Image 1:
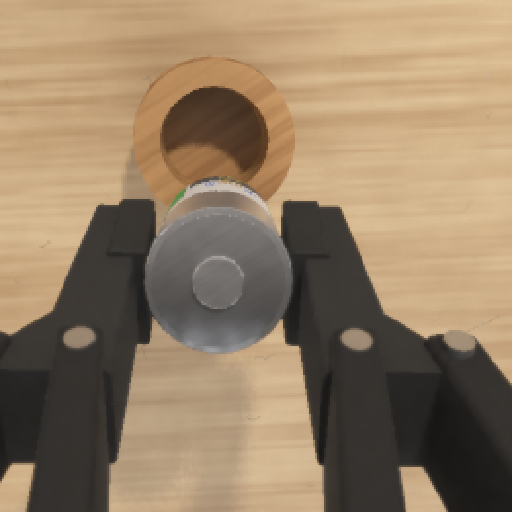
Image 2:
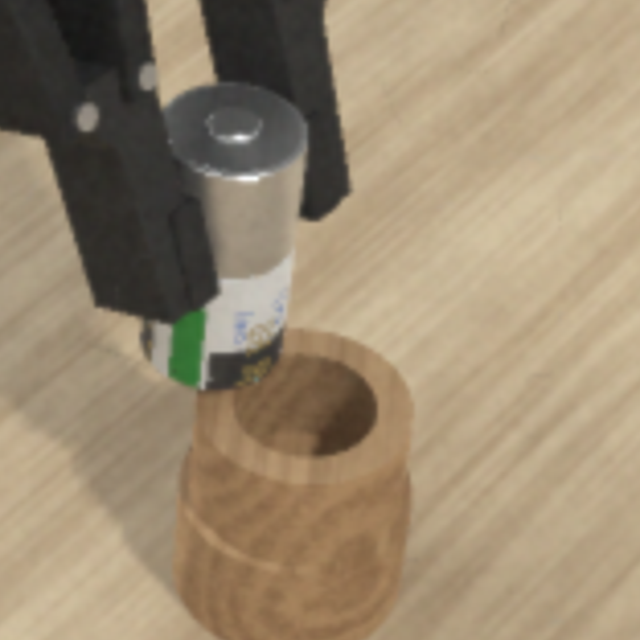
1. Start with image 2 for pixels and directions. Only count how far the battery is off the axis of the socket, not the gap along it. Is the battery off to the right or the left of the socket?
It's off to the left.
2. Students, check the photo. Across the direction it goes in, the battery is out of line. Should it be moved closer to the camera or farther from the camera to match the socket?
Closer
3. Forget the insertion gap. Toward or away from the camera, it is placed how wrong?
Too far away from the camera
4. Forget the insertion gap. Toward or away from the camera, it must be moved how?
Toward the camera
